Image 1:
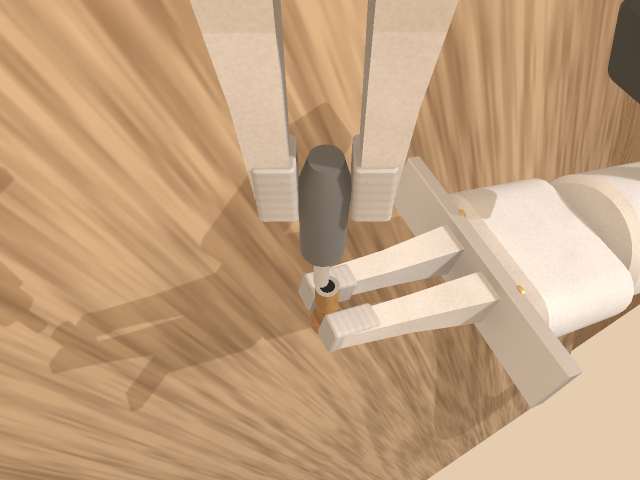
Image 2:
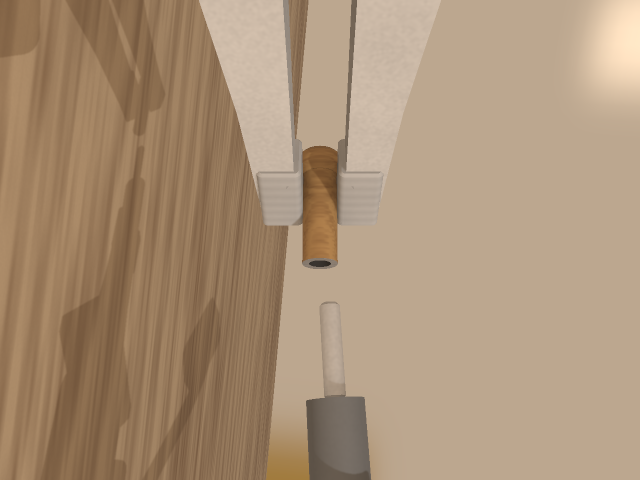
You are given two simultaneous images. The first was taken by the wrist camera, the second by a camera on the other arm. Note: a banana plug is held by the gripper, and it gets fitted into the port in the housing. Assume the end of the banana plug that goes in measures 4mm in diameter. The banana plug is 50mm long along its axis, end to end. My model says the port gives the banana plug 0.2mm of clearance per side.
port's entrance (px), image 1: (327, 286)
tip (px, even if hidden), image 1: (320, 281)
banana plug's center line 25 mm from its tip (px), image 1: (323, 231)
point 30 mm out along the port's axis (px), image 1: (328, 222)
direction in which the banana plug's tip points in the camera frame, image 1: [-0.02, 0.52, 0.85]
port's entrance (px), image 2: (320, 263)
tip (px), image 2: (329, 303)
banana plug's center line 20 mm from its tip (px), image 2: (336, 410)
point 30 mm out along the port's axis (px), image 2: (320, 427)
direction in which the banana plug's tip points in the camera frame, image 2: [-0.05, -0.94, 0.35]
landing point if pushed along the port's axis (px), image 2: (329, 267)
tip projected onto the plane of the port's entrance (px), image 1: (321, 294)
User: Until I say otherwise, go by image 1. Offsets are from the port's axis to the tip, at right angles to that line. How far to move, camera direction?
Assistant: 2.8 mm away from the camera.
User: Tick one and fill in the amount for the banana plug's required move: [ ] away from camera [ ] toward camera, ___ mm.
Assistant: Away from camera, 2.8 mm
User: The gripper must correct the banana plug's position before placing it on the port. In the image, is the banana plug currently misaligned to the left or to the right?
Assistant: To the left
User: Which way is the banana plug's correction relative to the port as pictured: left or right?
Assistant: Right
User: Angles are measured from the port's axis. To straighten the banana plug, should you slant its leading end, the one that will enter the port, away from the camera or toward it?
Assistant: toward
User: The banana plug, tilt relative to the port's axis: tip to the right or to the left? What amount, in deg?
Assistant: 1.2 degrees left
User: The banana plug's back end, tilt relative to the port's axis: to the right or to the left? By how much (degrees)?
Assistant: 1.2 degrees right
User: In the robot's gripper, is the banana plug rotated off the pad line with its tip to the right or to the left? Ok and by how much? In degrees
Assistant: 1.6 degrees left
